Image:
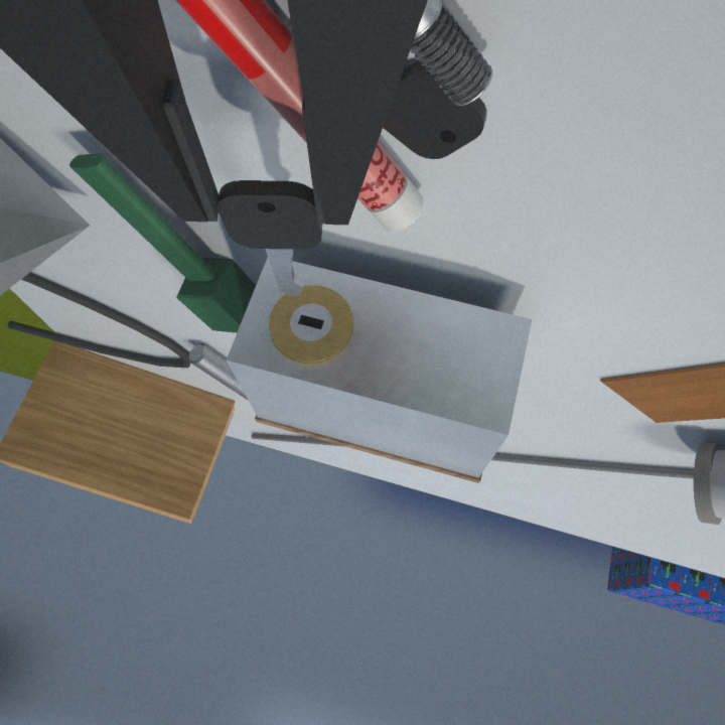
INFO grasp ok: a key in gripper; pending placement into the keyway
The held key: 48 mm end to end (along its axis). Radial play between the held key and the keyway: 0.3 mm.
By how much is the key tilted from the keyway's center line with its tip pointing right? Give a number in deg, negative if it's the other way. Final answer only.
1

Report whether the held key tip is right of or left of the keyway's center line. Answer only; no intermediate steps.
Left

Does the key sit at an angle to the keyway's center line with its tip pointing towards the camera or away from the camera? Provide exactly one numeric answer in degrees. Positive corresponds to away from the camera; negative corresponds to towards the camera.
2

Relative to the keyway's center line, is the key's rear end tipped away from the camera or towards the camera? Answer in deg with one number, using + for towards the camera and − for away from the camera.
2

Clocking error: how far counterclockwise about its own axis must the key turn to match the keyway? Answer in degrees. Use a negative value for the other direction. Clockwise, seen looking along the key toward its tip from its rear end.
-14

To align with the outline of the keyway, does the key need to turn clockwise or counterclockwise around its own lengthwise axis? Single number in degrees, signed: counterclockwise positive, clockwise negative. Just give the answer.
-14

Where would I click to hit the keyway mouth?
(311,322)

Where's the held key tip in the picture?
(294,291)

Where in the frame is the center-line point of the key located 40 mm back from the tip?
(270,210)

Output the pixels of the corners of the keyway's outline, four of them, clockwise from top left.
(301,314), (324,320), (321,329), (297,323)

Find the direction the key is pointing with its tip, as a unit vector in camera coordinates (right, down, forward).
[0.02, 0.36, 0.93]

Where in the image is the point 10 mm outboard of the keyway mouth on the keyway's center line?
(308,307)

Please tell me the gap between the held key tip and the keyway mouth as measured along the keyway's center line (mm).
20.1 mm

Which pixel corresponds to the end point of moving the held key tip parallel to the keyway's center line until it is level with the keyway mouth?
(301,323)

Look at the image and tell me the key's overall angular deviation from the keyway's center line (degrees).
2°
